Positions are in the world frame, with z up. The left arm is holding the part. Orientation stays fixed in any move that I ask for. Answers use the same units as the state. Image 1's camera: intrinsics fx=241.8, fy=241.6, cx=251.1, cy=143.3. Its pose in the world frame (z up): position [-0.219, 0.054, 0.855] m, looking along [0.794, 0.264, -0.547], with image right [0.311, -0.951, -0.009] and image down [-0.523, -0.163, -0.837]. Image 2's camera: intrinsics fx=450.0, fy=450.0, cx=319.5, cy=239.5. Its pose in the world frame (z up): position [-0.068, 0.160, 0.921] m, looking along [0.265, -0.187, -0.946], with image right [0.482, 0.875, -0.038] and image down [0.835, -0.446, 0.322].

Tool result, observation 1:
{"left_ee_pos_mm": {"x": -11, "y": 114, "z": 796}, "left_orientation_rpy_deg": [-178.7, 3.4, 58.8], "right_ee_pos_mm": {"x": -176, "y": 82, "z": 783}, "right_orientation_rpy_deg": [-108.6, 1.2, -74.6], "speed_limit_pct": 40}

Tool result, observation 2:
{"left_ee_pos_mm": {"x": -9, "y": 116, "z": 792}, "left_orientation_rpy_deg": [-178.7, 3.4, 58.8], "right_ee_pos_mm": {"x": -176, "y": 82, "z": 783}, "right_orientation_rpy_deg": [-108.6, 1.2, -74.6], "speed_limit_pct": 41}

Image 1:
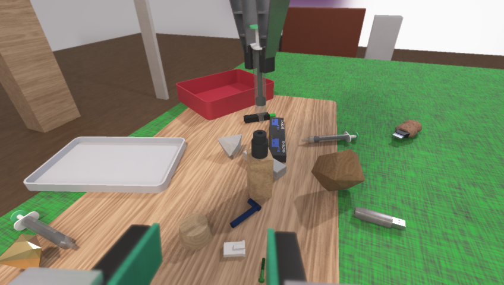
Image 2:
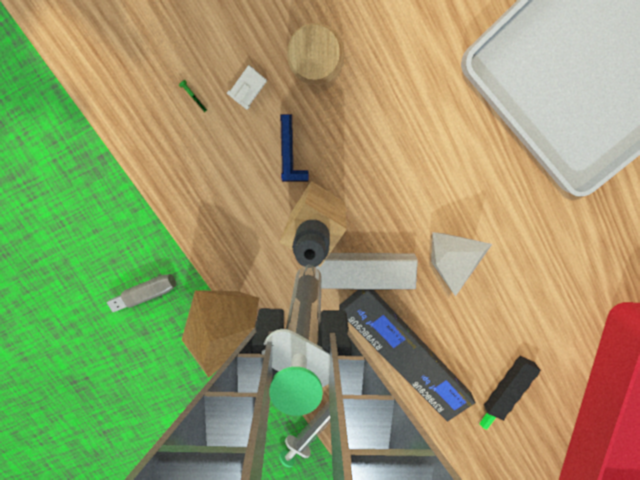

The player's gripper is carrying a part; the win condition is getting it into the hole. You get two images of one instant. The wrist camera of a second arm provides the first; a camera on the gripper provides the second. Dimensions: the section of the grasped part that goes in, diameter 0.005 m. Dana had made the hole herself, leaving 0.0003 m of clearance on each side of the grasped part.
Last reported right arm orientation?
[-108.6, 1.2, -74.6]
